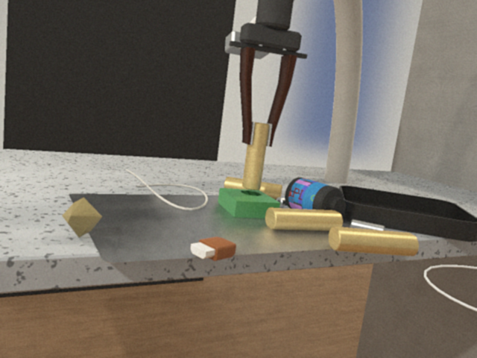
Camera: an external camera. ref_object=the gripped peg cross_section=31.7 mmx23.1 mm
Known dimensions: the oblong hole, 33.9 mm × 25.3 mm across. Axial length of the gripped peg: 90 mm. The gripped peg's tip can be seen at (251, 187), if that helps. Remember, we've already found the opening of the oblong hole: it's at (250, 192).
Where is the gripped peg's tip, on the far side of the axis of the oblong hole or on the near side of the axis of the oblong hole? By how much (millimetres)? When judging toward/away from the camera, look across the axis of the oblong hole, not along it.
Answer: Hard to tell from this view: probably between 5.0 mm to the near side and 24.0 mm to the far side. I'd look again from closer, or from another side.
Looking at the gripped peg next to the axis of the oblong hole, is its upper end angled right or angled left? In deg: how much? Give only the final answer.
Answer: 0 degrees
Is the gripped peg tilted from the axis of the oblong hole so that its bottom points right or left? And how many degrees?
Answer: 0 degrees
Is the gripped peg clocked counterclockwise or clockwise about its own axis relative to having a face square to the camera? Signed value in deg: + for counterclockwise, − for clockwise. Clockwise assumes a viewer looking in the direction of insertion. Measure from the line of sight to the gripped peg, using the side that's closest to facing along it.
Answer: 22
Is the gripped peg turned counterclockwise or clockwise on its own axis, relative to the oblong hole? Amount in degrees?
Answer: 0 degrees
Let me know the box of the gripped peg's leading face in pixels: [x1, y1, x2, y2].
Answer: [242, 185, 259, 190]
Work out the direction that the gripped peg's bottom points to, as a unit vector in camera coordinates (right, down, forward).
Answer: [-0.12, 0.98, 0.17]
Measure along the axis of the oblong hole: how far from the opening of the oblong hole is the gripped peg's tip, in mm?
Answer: 7.2 mm
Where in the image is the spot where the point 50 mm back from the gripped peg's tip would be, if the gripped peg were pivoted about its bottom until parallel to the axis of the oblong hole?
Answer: (255, 152)
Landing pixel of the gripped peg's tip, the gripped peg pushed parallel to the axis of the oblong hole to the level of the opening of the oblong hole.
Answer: (250, 192)
